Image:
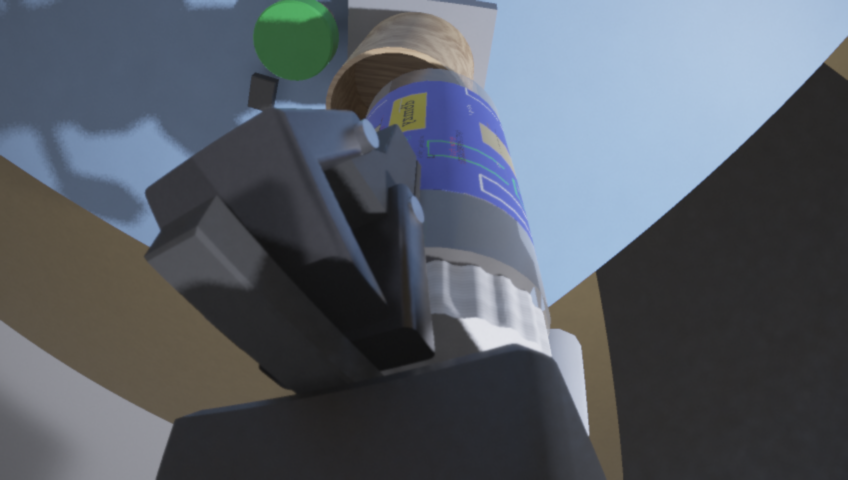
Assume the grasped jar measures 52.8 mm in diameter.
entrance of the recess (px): [395, 116]
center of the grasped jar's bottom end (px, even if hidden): [432, 130]
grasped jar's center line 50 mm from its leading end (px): [431, 205]
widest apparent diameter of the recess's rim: 135 px
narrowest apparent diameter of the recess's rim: 118 px
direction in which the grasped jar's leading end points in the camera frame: [0.02, -0.65, 0.76]
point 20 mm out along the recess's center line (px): [386, 141]
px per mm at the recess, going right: 2.5
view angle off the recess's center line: 29°
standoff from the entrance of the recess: 5.9 mm
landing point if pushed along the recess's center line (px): [434, 123]

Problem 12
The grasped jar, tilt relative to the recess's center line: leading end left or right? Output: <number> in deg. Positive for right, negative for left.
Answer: -5

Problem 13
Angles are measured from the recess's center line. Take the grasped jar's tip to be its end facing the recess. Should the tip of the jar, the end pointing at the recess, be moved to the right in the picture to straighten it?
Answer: Yes

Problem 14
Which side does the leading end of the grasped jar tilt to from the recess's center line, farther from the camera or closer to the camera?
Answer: farther
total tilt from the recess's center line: 6°
